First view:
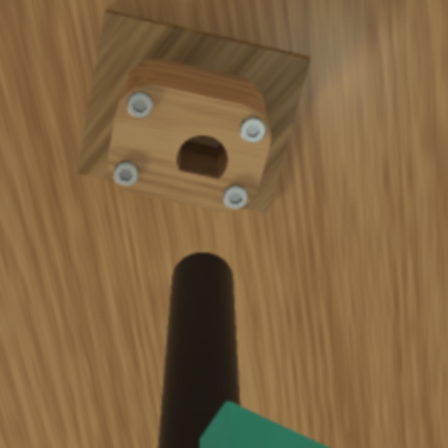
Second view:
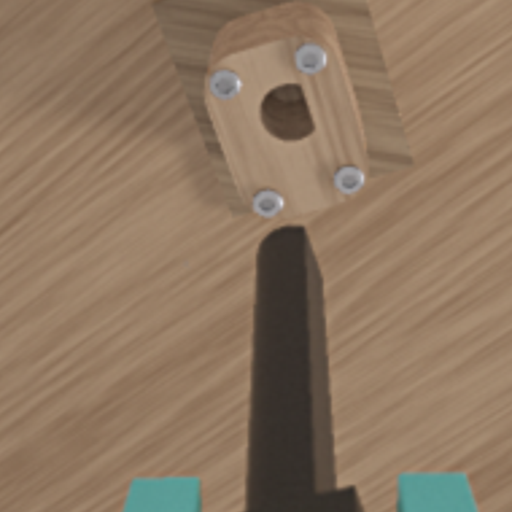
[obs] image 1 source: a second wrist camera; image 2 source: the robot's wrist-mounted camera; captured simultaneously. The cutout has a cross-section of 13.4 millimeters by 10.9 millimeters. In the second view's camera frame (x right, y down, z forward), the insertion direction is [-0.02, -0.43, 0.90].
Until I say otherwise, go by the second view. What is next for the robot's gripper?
It's lined up and straight, so push it straight in.
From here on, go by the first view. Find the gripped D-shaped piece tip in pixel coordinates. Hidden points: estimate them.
(202, 279)
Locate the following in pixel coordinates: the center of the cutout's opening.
(202, 160)
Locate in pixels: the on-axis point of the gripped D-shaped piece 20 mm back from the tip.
(201, 335)
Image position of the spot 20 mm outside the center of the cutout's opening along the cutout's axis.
(202, 189)
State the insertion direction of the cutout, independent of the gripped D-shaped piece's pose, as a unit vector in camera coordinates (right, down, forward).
[-0.01, -0.43, 0.90]
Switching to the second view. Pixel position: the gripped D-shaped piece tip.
(293, 257)
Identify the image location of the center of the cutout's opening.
(290, 112)
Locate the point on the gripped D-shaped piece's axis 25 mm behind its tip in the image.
(295, 346)
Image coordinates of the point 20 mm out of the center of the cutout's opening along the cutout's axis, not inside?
(290, 149)
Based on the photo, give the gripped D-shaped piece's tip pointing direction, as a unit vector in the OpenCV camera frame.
[-0.02, -0.43, 0.90]
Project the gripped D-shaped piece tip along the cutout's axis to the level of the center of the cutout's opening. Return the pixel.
(291, 111)
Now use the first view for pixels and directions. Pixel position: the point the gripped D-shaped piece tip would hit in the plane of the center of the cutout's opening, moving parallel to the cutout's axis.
(203, 161)
